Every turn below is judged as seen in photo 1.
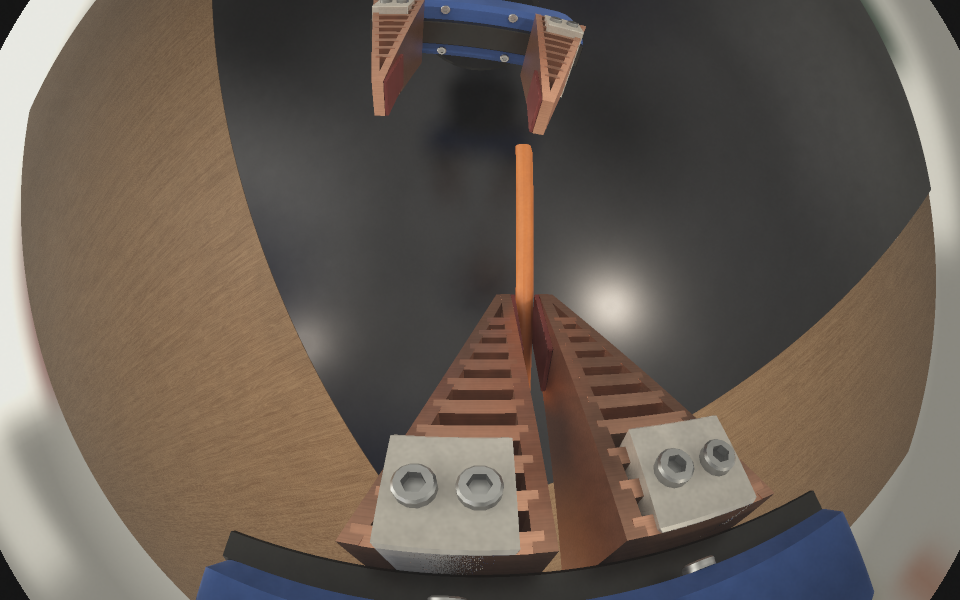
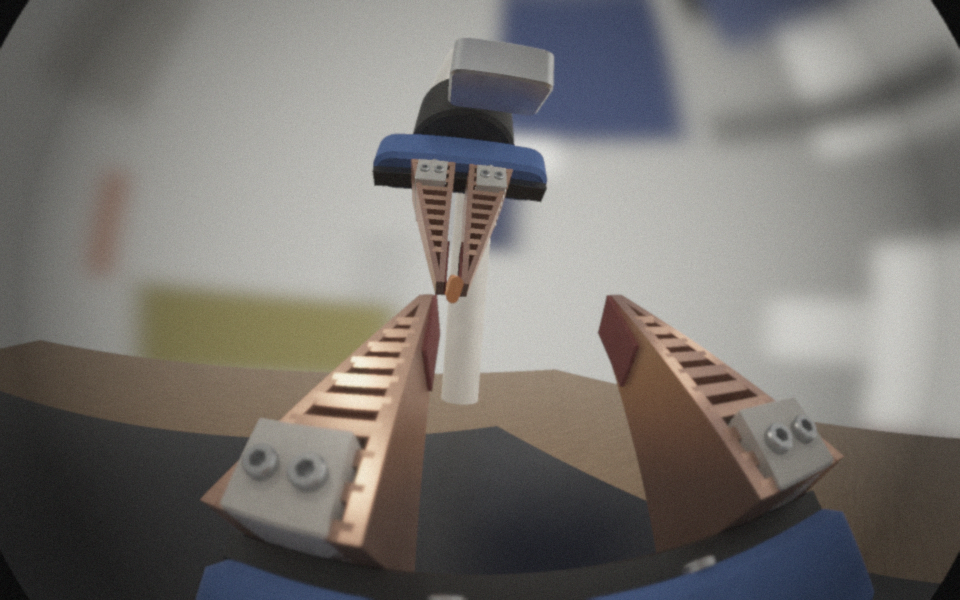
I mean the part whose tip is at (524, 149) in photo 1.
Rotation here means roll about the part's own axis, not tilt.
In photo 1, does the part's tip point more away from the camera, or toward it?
away
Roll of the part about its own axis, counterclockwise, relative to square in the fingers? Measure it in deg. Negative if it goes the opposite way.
+13.8
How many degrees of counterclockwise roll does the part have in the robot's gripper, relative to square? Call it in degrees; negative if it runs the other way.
+13.8
